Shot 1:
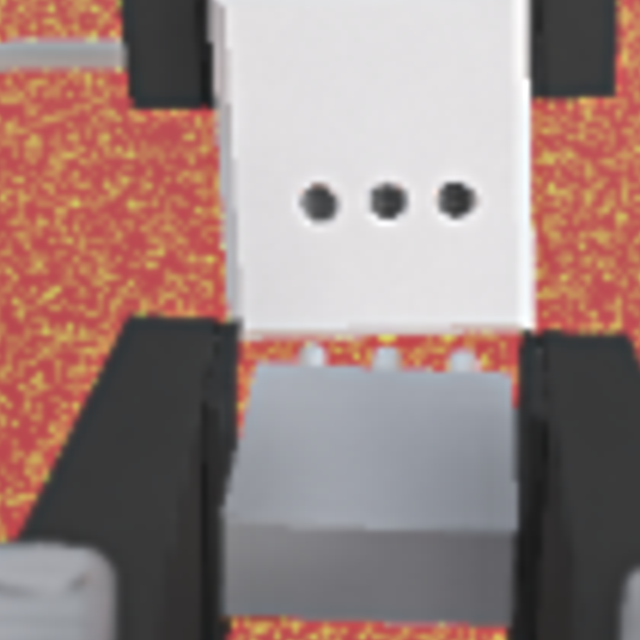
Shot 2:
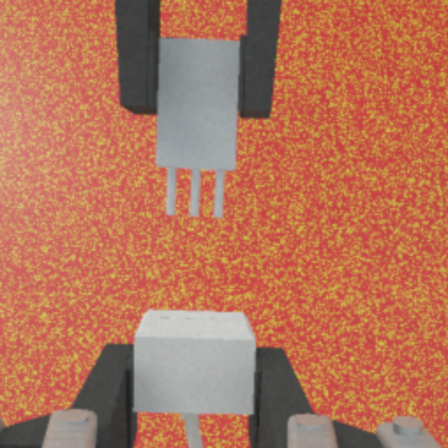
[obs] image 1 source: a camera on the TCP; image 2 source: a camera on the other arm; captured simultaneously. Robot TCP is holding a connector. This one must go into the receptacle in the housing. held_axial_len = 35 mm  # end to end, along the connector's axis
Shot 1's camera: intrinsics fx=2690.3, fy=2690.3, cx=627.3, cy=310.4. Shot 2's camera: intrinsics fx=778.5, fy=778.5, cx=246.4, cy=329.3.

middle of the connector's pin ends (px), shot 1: x=387, y=360
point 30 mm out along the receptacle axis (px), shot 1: x=379, y=334
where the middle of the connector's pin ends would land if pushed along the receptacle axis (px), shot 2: x=191, y=314
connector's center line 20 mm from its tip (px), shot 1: x=377, y=470
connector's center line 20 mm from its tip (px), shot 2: x=198, y=119
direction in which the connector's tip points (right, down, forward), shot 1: [-0.05, -0.32, 0.95]
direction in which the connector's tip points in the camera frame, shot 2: [-0.05, 0.98, 0.18]
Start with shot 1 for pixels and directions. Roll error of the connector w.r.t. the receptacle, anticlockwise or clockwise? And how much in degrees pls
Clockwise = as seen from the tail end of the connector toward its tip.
4.2° clockwise
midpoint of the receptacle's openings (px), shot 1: x=386, y=203
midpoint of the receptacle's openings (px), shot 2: x=192, y=318
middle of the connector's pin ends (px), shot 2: x=194, y=215
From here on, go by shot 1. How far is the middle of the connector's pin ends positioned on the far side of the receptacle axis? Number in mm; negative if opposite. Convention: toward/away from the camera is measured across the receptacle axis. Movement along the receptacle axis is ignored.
4.8
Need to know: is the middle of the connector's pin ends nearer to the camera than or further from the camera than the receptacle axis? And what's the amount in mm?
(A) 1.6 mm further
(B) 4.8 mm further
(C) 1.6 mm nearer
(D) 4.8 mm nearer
B
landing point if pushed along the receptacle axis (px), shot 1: x=391, y=265
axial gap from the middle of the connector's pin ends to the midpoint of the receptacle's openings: 21.2 mm
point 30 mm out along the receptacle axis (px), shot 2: x=196, y=173
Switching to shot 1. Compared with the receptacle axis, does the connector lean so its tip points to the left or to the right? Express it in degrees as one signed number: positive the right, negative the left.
0.8
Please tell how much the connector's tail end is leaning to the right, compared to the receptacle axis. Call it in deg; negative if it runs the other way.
-0.8
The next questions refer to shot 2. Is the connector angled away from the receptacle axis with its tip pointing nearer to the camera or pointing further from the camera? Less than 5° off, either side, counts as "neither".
neither
